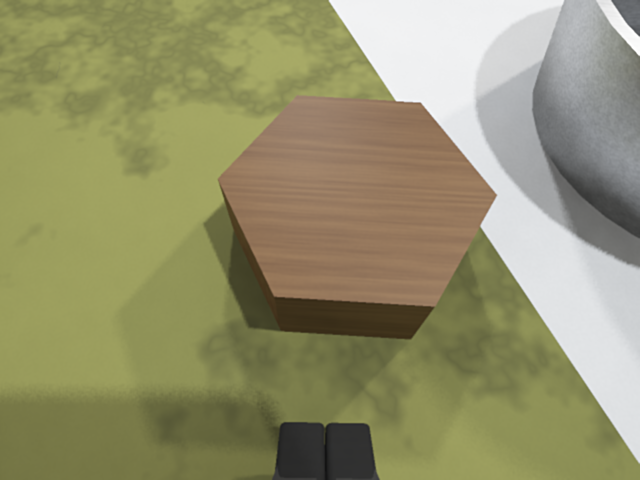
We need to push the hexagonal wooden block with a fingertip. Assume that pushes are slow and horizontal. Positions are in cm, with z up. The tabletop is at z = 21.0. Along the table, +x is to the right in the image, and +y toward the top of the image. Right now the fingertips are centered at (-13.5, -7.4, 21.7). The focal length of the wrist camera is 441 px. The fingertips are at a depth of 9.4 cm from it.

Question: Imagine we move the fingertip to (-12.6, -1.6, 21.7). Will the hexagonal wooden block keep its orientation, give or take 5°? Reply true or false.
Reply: true

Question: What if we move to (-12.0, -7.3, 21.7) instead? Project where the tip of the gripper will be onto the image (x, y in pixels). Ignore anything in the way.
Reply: (393, 433)

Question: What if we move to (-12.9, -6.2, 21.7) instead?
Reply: (351, 379)
